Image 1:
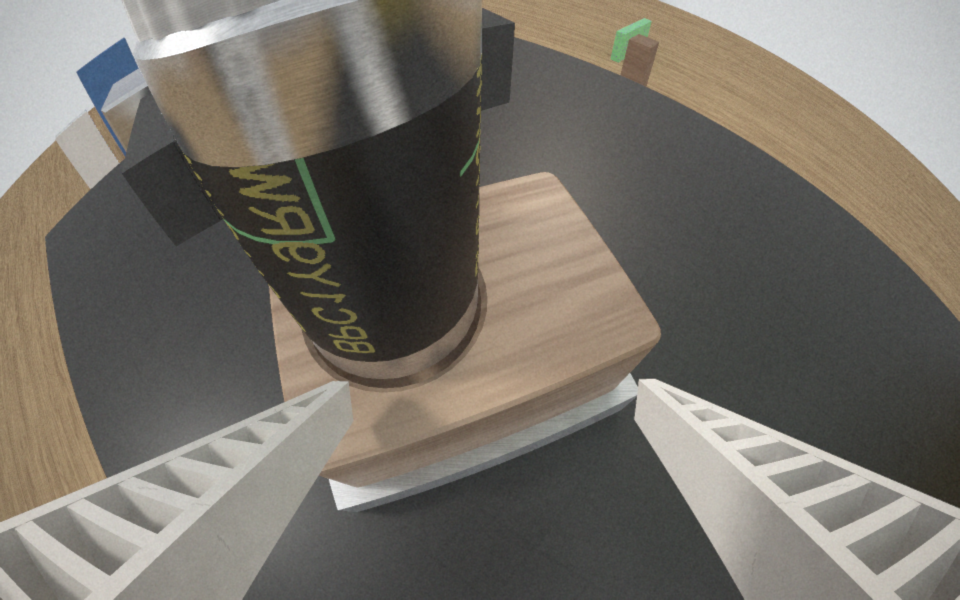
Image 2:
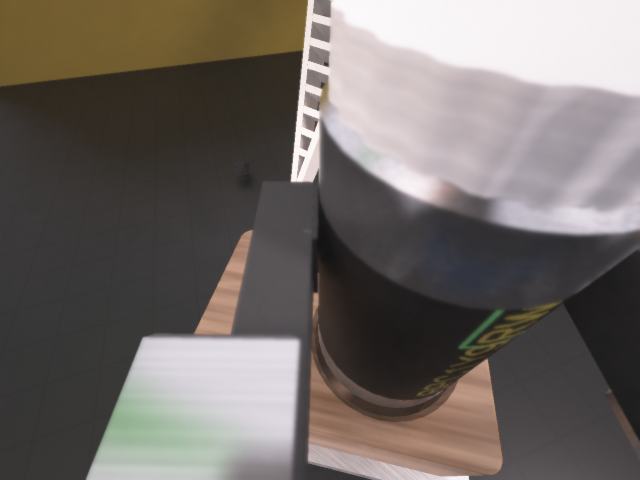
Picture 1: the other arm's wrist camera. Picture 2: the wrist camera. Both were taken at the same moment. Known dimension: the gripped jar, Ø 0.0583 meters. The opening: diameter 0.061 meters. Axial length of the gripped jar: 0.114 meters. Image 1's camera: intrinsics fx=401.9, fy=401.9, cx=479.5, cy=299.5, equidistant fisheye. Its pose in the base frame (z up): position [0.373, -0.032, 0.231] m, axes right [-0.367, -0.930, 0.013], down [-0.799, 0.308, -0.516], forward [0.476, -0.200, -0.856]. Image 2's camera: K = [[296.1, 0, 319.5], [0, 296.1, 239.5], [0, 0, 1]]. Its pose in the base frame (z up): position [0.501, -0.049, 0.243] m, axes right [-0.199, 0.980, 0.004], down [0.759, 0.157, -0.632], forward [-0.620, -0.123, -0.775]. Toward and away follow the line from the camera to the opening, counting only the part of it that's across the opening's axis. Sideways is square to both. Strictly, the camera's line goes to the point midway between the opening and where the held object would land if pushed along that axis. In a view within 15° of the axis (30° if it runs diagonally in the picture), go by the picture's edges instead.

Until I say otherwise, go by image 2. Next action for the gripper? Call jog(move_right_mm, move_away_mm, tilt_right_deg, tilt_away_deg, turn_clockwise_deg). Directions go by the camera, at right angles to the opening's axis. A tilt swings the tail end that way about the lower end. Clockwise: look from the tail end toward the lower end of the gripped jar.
jog(0.1, -0.5, 0, 0, 0)
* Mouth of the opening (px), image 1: (390, 299)
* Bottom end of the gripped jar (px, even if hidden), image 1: (389, 297)
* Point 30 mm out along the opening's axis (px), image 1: (372, 243)
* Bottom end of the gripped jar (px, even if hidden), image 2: (385, 332)
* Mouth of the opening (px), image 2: (384, 335)
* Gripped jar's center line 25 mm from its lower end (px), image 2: (397, 305)
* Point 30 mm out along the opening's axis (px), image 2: (399, 303)
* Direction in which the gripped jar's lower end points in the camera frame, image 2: [-0.01, 0.63, 0.77]
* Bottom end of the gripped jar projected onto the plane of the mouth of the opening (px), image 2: (384, 334)
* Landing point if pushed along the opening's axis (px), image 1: (390, 301)
